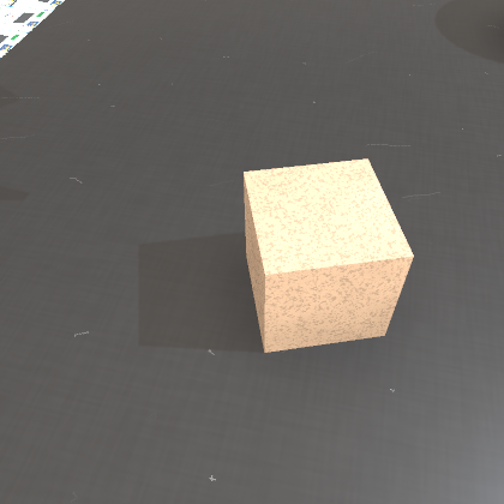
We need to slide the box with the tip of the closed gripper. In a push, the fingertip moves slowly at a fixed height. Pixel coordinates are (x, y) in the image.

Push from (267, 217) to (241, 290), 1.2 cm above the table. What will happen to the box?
It slides, and turns counterclockwise by about 45° (seen from above).
